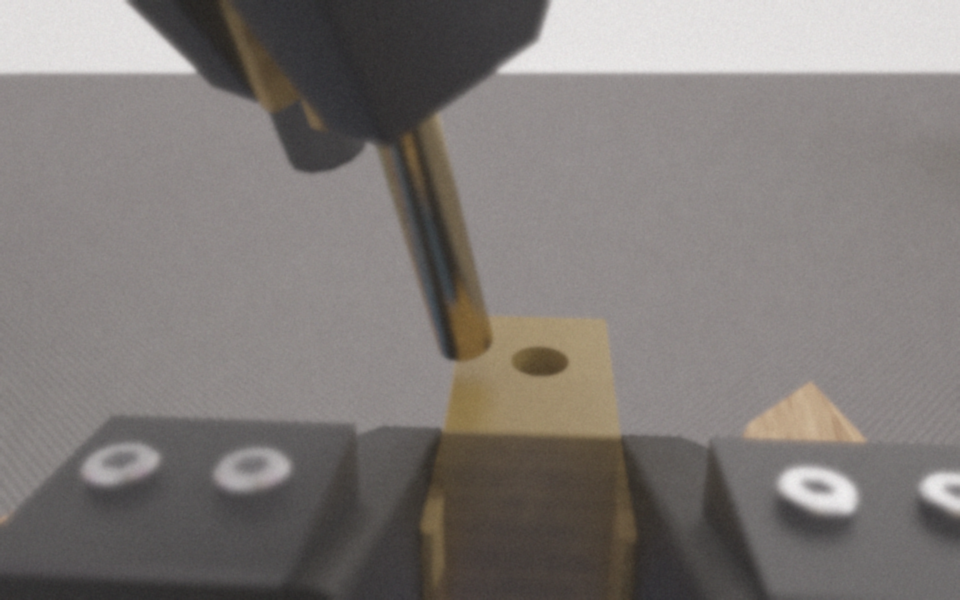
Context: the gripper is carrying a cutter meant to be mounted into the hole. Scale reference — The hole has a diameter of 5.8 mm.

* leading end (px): [466, 345]
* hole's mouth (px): [539, 361]
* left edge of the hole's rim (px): [510, 360]
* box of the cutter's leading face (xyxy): [444, 329, 488, 361]
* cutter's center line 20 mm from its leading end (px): [419, 176]
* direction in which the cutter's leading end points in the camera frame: [0.18, 0.74, 0.65]
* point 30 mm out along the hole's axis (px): [549, 57]
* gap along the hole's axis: 2 mm
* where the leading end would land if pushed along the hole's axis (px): [466, 365]
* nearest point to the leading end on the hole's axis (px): [540, 341]
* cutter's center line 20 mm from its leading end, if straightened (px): [463, 148]
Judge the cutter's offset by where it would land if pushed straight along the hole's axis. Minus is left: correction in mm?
7 mm
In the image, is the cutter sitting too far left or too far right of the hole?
Left
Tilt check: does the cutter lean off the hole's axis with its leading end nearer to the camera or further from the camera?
further
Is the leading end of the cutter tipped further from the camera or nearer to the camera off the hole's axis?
further
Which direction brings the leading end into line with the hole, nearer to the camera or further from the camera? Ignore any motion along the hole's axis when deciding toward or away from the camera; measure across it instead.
further
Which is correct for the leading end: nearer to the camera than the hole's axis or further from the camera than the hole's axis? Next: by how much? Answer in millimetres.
nearer, 1 mm
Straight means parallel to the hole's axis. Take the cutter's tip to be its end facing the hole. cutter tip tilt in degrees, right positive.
10
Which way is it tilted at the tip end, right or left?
right
